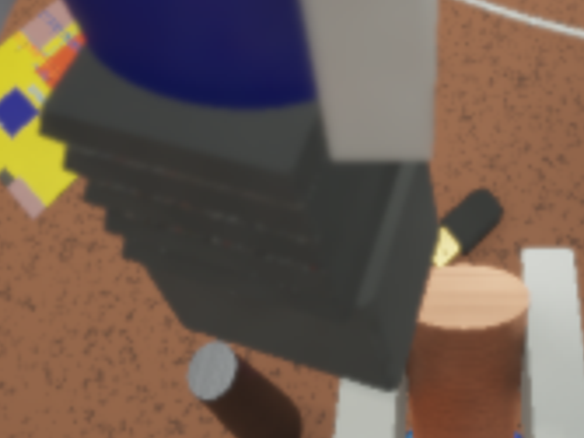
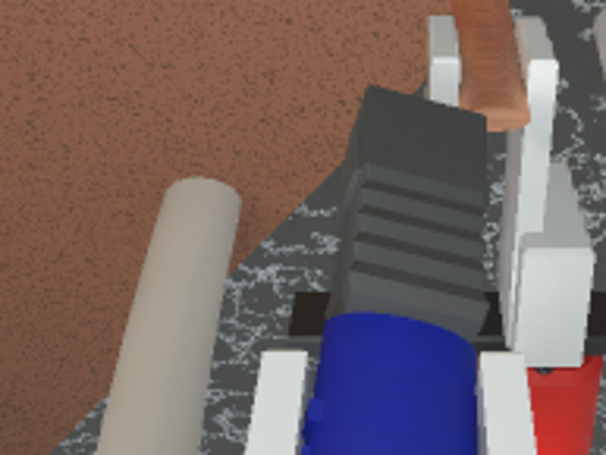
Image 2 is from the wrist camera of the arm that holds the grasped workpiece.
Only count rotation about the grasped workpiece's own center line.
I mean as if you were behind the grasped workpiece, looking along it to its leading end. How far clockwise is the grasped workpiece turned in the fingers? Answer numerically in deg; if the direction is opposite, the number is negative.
15.4
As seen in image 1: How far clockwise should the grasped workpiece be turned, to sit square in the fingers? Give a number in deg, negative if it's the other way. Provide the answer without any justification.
-15.4
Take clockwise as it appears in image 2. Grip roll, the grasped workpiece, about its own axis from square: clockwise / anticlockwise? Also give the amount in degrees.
15.4 deg clockwise
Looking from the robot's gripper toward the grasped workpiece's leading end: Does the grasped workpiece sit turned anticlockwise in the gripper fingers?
no
